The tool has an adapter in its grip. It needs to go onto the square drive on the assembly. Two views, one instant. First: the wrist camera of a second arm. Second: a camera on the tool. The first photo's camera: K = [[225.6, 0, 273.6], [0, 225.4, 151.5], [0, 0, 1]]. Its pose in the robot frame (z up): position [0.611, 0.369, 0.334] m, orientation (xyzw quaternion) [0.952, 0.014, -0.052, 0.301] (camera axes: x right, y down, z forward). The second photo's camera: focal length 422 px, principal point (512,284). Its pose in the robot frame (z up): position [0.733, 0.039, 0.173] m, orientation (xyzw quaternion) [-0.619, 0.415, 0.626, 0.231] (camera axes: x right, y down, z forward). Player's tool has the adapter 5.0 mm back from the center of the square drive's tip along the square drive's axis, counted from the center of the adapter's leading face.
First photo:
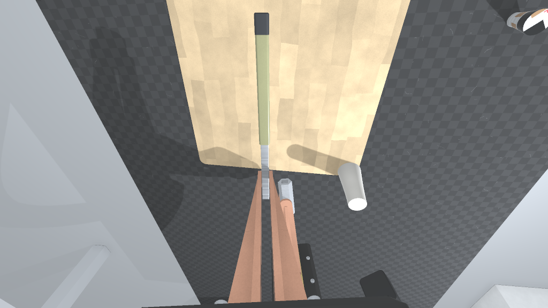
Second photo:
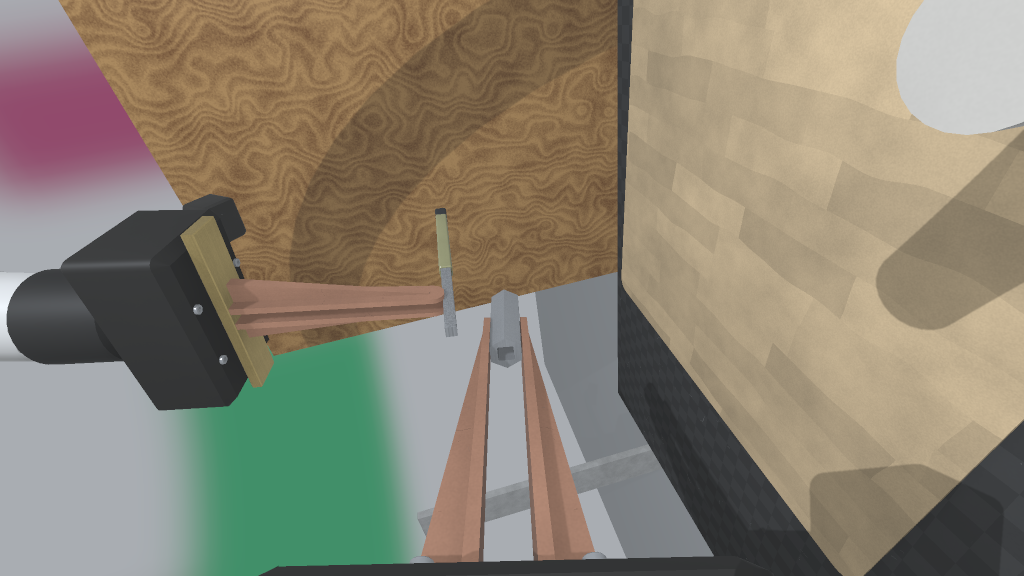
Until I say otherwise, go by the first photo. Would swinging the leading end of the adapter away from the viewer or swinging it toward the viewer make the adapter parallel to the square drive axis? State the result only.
toward
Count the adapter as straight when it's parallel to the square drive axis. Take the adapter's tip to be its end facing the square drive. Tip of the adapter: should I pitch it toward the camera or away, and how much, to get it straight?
Toward, 9°
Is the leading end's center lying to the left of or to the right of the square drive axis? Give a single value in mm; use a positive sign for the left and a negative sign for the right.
-19
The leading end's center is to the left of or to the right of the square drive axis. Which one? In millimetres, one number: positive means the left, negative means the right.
-19
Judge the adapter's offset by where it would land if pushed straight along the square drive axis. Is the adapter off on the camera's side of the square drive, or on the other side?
the other side
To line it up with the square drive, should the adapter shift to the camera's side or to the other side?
the camera's side
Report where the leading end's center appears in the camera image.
(284,181)
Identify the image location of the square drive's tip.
(265,196)
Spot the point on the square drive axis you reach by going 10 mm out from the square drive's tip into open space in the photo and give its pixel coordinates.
(266,204)
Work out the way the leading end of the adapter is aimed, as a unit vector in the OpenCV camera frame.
[-0.12, -0.91, -0.40]
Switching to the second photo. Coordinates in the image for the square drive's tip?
(451,332)
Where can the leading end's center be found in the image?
(505,302)
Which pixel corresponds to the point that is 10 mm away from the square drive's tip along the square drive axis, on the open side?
(452,344)
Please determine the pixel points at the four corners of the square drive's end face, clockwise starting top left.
(444,328), (456,326), (457,335), (446,337)
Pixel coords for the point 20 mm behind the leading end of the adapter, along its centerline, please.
(505,324)
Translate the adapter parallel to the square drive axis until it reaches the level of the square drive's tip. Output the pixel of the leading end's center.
(503,296)
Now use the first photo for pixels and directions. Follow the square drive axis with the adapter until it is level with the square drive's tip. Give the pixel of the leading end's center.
(284,177)
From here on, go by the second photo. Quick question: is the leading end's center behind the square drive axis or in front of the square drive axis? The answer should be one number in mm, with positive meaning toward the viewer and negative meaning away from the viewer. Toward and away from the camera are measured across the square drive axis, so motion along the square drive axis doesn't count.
+17
